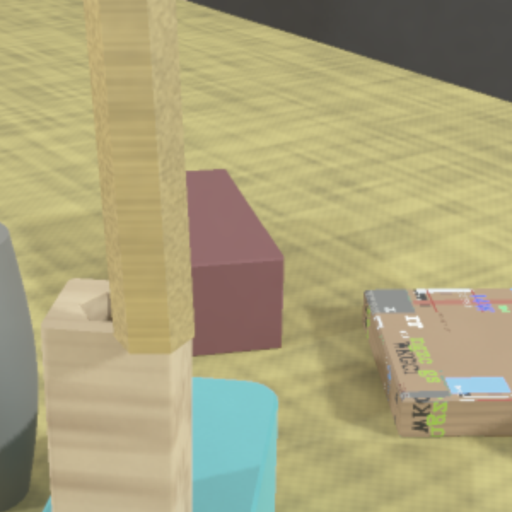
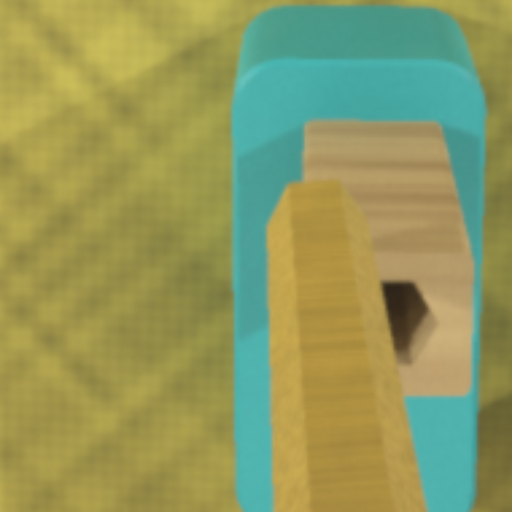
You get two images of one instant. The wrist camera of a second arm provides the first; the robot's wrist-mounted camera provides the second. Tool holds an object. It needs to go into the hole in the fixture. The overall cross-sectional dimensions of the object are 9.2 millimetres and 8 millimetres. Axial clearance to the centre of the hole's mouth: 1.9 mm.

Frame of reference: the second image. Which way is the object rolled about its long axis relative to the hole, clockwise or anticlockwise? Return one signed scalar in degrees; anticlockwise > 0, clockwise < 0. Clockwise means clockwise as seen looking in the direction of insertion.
4

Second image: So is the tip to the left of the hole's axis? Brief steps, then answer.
Tip at x=316, y=222, hole at x=386, y=324
Gap along the axis ≈ 1.9 mm
Pushed straight in, it lands at x=316, y=214
Its miss has a component of 63.6 px to the left
Scale that way ≈ 10.65 px/mm
Offset = 63.6 / 10.65 = 6.0 mm
So: Yes

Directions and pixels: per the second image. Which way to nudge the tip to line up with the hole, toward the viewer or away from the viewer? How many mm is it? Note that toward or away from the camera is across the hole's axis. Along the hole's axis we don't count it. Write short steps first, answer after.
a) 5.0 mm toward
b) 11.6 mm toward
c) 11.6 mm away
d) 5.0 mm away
The second image: tip at x=316, y=222, hole at x=386, y=324
The first image: tip at x=154, y=336, hole at x=118, y=306
Let g be the gap along the axis, d the offset away from the second image's camera, and s the offset to the right in the second image
s ≈ -6.0 mm
In the second image it looks -9.5 mm out along the axis: 0.47 g + 0.88 d + 0.04 s = -9.5
In the first image it looks -3.5 mm out along the axis: 0.9 g + 0.42 d + 0.07 s = -3.5
Solving: g = 2.0 mm, d = -11.6 mm
So: c

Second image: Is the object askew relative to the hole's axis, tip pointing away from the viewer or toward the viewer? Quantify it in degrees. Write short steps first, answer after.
If it were straight, the object would be seen about 24° from end-on
It's seen about 21° from end-on
Its tail end leans 24 - 21 = 3° toward the viewer, so its tip points away from the viewer
So: 3° away

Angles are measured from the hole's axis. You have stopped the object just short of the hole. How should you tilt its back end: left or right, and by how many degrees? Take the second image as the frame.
Left, 2°

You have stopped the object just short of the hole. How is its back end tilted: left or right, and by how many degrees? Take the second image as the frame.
Right, 2°

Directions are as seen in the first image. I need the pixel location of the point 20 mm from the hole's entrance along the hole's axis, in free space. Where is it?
x=113, y=150

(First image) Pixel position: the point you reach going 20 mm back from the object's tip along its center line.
x=142, y=171

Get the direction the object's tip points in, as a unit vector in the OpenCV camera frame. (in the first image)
[0.03, 0.89, 0.46]

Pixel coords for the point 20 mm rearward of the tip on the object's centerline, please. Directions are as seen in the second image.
x=327, y=316

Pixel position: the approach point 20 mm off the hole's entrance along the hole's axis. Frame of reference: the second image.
x=399, y=444

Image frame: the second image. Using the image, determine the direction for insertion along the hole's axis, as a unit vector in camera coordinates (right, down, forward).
[0.05, -0.20, 0.98]

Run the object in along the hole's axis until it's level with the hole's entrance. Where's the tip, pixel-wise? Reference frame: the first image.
x=154, y=351

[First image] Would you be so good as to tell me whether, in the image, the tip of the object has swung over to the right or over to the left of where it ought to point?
It has swung 3° over to the right.

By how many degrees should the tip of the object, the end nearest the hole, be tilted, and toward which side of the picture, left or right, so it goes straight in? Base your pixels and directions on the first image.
3° to the left
